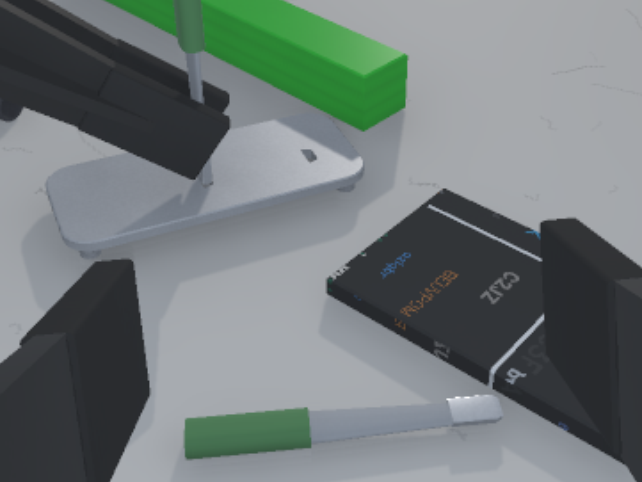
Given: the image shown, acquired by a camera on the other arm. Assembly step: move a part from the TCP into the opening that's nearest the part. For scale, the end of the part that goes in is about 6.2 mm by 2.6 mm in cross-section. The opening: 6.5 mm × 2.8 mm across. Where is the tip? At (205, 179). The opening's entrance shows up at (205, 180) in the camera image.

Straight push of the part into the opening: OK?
Yes. It's lined up and straight, so guide it straight in.
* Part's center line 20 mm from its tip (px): (198, 111)
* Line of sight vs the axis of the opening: 54.7°
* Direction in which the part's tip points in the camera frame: [-0.03, 0.80, 0.60]
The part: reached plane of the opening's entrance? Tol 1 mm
Yes
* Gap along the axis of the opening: 0.2 mm
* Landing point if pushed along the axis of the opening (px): (205, 180)
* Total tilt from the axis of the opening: 0.0°
